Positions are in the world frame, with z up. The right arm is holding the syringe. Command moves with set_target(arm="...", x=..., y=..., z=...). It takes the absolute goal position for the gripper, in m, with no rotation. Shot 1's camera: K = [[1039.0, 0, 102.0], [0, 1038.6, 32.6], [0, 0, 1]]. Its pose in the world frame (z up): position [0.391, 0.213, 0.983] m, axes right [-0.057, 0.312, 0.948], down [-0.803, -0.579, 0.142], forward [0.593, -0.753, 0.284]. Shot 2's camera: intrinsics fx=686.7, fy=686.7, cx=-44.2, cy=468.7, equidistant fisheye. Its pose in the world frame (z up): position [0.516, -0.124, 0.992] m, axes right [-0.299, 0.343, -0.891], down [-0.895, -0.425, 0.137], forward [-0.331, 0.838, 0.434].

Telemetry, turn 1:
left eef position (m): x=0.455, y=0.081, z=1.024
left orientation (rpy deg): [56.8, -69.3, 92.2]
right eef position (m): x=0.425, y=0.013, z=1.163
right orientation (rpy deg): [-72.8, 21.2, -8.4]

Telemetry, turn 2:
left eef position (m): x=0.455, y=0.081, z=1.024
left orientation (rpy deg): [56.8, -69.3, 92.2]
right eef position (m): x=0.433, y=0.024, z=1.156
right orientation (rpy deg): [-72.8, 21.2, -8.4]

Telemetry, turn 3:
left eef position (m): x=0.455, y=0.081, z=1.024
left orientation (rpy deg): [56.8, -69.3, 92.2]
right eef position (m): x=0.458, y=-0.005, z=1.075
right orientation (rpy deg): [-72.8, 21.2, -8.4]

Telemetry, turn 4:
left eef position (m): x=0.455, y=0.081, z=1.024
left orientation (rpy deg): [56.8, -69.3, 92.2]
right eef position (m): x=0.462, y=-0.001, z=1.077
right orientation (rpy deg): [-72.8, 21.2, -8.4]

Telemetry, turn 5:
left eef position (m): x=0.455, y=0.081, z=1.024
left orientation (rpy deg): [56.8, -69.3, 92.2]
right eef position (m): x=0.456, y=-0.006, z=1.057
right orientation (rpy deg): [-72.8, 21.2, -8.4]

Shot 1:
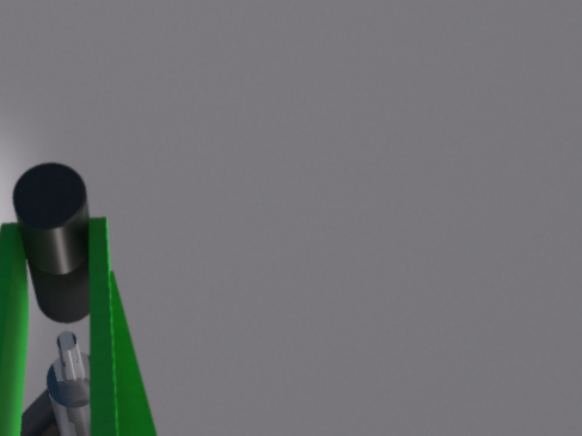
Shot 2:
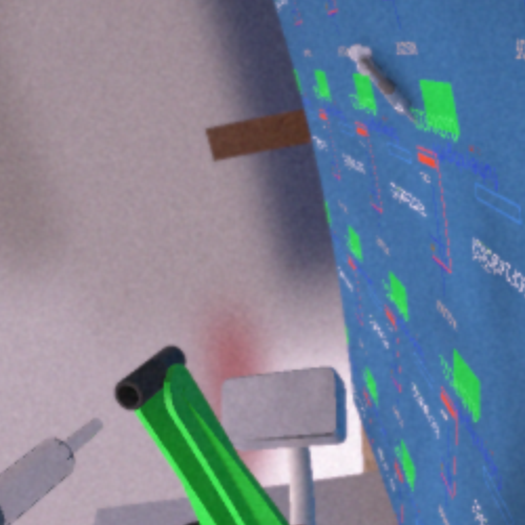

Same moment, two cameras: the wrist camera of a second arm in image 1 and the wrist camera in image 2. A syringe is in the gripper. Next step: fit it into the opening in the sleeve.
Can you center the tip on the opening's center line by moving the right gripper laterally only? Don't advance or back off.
set_target(arm="right", x=0.456, y=-0.005, z=1.058)
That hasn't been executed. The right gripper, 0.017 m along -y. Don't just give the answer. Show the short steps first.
Now at x=0.456, y=-0.006, z=1.057
Move by x=0.000, y=-0.017, z=0.000
x: 0.456 + 0.000 = 0.456
y: -0.006 - 0.017 = -0.023
z: 1.057 + 0.000 = 1.057
Final answer: set_target(arm="right", x=0.456, y=-0.023, z=1.057)
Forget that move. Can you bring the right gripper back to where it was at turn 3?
set_target(arm="right", x=0.458, y=-0.005, z=1.075)
